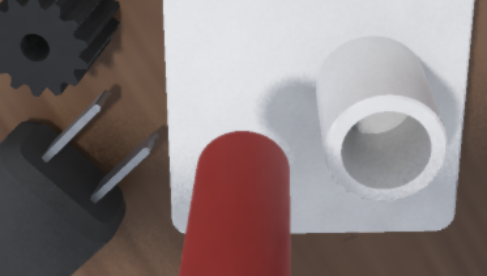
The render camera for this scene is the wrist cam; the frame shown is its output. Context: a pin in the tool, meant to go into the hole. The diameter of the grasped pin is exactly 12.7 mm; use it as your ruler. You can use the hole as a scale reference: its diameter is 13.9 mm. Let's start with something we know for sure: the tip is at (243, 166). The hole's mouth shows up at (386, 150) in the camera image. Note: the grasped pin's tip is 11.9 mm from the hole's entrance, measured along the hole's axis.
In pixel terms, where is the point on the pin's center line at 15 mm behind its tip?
(238, 234)

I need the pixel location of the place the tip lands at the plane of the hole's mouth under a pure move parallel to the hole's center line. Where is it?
(244, 120)

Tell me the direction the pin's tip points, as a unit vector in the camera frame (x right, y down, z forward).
[-0.01, -0.34, 0.94]

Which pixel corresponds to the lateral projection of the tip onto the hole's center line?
(397, 198)

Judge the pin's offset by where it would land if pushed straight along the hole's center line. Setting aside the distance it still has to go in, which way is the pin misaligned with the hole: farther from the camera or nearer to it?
Nearer

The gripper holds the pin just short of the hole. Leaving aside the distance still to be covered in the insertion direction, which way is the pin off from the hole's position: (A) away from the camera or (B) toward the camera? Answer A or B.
B

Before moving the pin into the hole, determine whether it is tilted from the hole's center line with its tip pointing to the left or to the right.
right

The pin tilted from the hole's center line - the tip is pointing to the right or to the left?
right

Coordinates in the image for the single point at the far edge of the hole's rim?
(389, 188)

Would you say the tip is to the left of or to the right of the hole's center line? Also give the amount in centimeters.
2.06 cm left

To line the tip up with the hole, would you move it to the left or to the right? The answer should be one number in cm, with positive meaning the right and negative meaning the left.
+2.06
